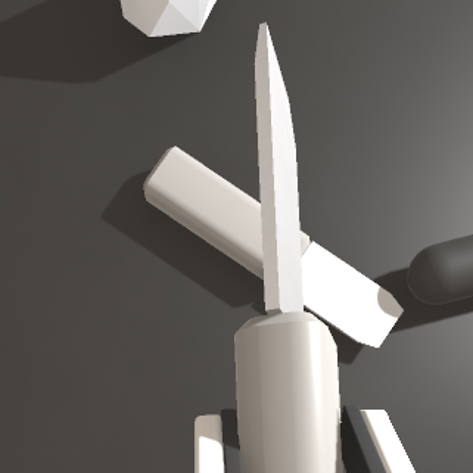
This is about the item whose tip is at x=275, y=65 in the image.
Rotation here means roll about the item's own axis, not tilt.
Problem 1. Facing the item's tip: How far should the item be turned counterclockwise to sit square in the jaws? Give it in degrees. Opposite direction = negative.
18.6

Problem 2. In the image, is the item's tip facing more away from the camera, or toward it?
Away

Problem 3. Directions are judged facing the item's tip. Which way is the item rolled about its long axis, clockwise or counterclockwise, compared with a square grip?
Clockwise
